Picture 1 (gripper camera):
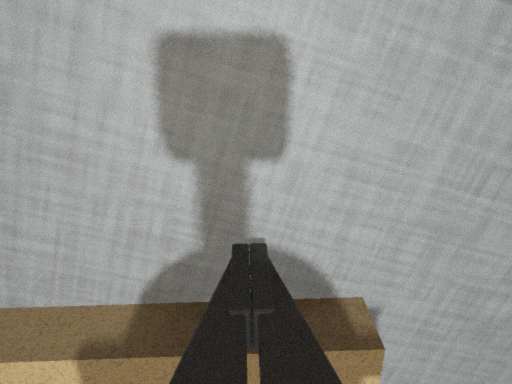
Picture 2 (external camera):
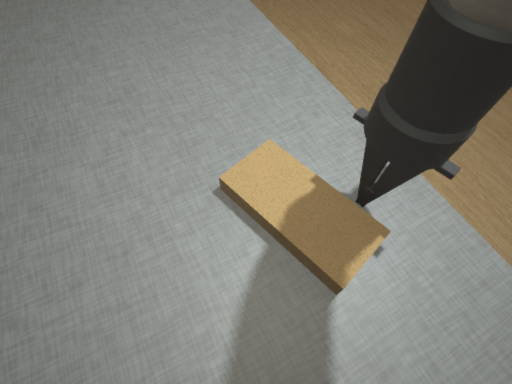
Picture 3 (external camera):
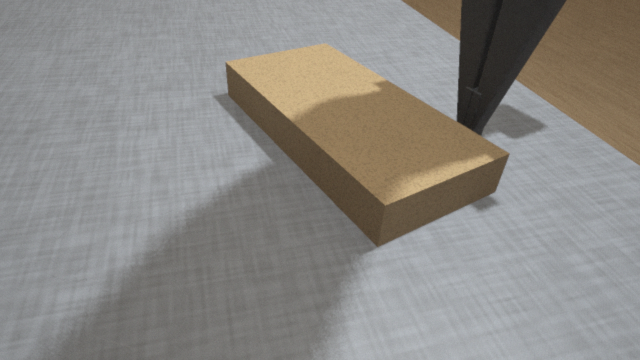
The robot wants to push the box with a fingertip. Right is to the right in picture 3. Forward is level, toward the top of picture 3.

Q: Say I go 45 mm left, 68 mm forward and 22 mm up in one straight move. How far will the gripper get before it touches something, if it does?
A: All the way
